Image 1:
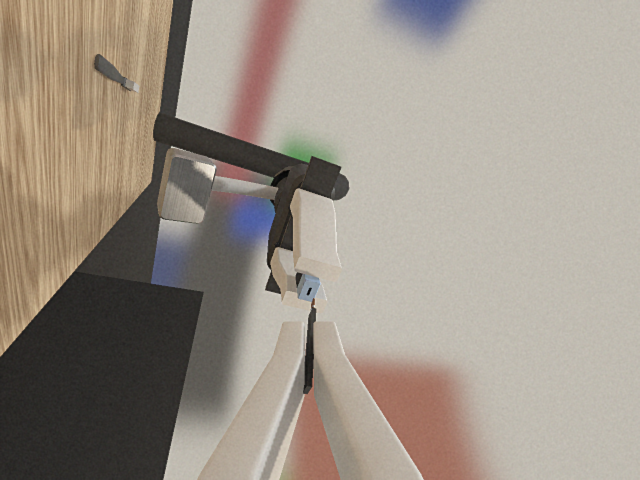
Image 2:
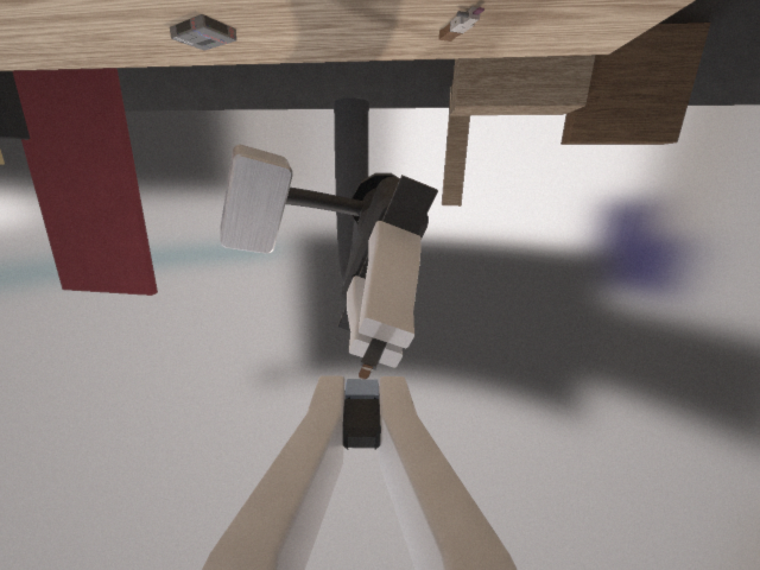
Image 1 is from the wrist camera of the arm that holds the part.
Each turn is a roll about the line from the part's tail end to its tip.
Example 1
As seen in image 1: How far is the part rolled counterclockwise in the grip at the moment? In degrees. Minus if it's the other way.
-16
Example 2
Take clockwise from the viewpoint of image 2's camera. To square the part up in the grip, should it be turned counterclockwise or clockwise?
Clockwise
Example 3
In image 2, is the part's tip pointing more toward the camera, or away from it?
Toward
